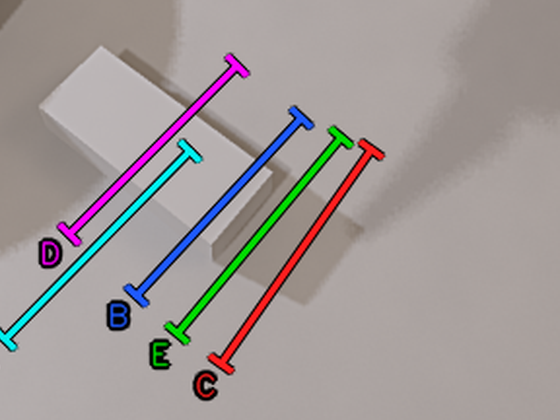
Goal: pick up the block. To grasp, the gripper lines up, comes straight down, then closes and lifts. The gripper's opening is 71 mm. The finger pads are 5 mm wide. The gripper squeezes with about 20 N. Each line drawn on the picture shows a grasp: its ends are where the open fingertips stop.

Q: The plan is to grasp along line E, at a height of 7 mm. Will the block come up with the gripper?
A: No.
